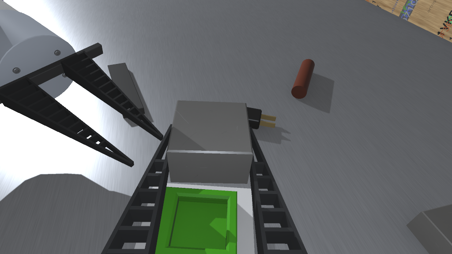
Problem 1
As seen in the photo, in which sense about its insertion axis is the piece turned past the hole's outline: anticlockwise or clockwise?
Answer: anticlockwise
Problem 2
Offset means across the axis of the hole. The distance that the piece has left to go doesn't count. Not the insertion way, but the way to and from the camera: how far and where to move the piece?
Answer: 2 mm closer to the camera
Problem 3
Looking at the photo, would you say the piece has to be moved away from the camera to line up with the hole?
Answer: No
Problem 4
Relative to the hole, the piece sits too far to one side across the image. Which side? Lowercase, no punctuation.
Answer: right
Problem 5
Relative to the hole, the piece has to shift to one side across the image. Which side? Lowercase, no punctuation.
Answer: left
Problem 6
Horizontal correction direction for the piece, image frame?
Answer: left
